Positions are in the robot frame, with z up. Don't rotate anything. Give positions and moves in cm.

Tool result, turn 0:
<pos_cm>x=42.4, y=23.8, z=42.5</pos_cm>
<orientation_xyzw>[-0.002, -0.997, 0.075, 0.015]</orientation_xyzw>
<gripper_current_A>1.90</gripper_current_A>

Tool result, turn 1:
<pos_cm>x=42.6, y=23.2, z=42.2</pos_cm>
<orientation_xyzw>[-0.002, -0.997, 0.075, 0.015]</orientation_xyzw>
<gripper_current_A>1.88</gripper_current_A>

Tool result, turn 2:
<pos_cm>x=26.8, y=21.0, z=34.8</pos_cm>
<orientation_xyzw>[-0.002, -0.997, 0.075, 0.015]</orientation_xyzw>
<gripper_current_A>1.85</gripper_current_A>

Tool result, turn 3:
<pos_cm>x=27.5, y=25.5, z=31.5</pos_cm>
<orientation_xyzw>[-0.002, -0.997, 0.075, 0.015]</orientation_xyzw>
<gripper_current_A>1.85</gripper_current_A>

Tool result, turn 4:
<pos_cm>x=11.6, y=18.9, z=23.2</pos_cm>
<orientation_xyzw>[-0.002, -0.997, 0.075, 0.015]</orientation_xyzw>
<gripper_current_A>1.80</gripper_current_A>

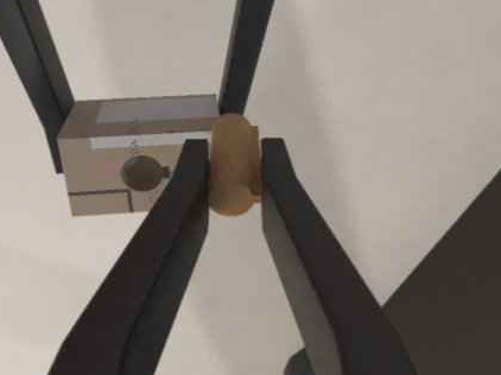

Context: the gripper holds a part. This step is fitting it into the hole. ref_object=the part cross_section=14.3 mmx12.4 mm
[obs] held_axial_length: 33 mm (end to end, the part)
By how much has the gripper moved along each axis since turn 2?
x=-15.2, y=-2.1, z=-11.6
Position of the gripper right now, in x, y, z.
x=11.6, y=18.9, z=23.2
